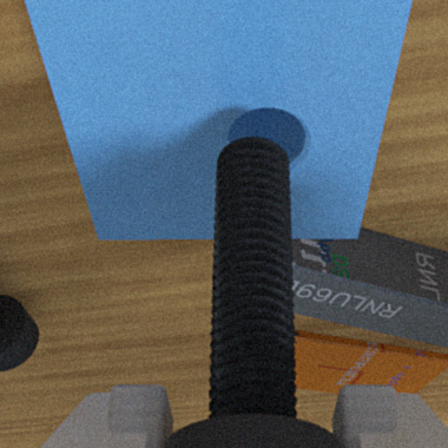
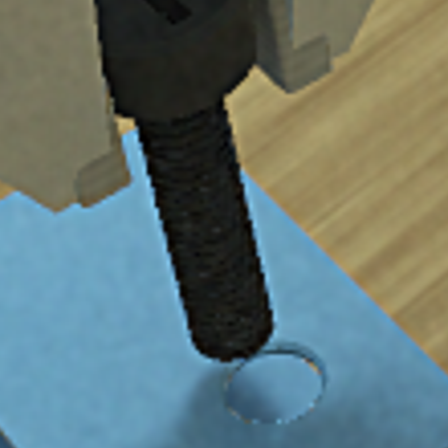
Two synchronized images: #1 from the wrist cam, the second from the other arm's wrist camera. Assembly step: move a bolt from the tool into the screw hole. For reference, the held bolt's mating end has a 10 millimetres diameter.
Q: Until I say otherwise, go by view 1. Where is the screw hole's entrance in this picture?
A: [266, 143]
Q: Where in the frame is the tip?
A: [252, 163]
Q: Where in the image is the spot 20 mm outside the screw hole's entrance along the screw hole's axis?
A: [269, 258]
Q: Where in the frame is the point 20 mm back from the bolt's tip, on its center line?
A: [252, 286]
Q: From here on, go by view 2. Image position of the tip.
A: [233, 331]
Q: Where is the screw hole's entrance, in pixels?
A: [272, 381]
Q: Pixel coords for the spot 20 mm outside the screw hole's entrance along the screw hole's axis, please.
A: [248, 261]
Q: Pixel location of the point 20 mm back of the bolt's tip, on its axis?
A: [202, 206]
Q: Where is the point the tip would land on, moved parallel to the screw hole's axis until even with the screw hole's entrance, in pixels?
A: [241, 373]
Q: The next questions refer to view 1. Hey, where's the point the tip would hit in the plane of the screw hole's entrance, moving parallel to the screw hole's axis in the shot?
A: [252, 124]
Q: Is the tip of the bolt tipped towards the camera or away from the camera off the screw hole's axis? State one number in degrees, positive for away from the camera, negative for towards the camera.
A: 1.3
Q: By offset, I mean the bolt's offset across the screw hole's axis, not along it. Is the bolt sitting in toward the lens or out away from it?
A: in
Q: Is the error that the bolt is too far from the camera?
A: No
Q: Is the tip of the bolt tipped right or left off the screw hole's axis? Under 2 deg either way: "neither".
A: neither
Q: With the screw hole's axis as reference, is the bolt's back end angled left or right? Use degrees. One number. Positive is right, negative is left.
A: -0.7
